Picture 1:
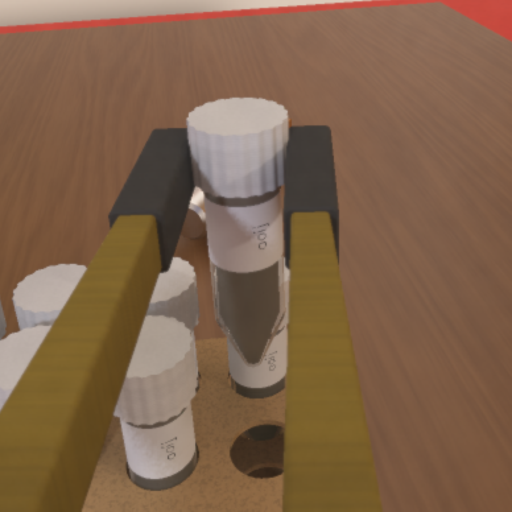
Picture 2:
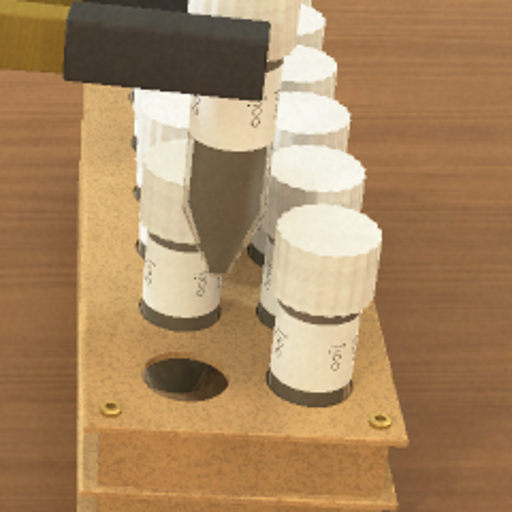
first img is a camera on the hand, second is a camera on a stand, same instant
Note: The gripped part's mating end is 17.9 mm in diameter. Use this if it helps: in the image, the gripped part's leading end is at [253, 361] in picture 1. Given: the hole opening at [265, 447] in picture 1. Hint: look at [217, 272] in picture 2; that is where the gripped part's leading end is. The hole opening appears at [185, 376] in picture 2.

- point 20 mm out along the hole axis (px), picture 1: [261, 391]
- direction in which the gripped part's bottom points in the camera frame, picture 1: [0.02, 0.91, 0.41]
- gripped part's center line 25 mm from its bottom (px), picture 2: [227, 170]
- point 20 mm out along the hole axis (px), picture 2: [192, 299]
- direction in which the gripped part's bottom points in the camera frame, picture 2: [-0.05, 0.88, 0.48]
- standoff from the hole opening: 26.1 mm
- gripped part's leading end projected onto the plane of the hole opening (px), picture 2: [207, 373]
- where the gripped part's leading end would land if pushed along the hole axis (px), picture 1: [258, 434]

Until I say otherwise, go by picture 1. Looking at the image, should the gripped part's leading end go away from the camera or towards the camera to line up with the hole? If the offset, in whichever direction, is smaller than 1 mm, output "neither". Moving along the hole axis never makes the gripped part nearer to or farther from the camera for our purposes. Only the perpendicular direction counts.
towards

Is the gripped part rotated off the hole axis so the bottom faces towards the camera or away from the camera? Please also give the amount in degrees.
0 degrees

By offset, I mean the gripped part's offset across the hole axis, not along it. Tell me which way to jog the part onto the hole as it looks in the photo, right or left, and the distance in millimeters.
Right, 1.7 millimeters
